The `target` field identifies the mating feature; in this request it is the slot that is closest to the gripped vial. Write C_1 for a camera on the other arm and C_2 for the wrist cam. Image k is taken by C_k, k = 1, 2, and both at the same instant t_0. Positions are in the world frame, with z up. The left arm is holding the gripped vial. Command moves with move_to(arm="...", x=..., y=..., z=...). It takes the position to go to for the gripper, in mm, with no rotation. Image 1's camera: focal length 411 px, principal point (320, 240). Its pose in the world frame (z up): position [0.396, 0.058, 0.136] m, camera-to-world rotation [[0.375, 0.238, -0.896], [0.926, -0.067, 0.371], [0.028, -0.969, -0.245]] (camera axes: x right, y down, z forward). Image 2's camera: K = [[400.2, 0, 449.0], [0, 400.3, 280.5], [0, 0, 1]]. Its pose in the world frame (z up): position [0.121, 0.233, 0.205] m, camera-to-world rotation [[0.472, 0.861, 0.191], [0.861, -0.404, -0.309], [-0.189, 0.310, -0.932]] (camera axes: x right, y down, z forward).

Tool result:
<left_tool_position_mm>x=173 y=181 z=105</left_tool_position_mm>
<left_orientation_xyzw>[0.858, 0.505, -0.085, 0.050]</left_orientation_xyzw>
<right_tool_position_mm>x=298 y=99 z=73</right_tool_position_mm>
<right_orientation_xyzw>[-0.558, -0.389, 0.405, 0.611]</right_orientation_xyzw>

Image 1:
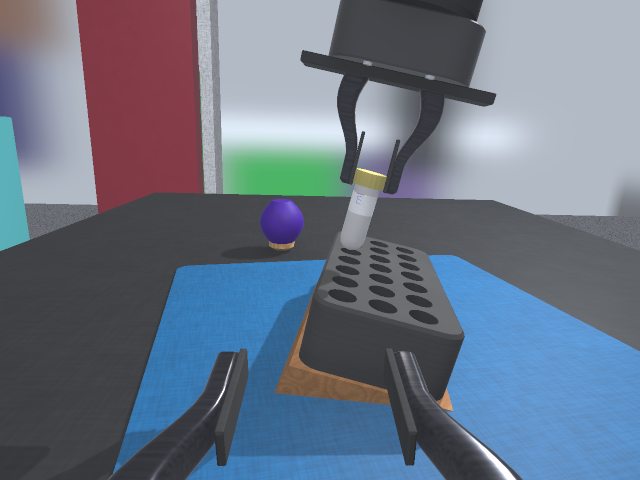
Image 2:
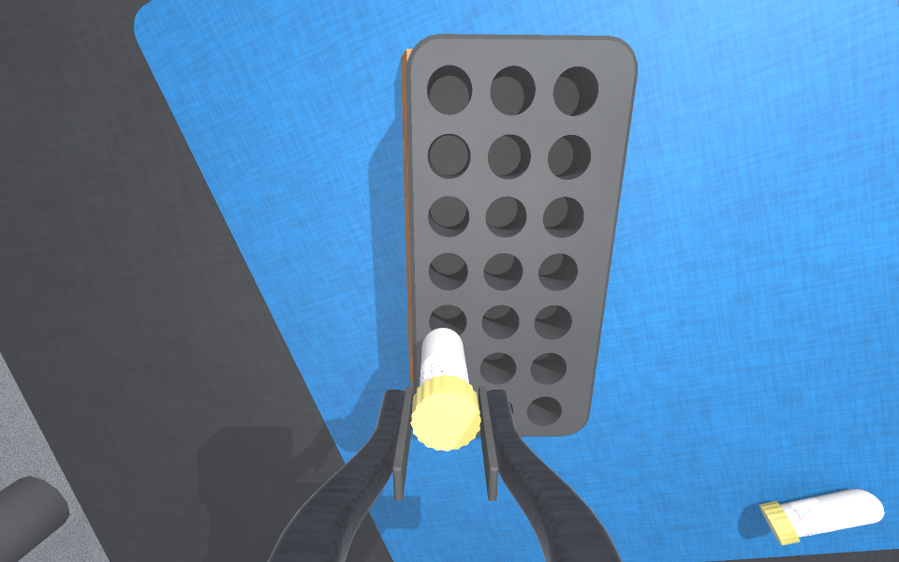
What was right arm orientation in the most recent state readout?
[-0.558, -0.389, 0.405, 0.611]
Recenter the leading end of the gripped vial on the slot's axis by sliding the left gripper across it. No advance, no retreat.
move_to(arm="left", x=173, y=183, z=105)
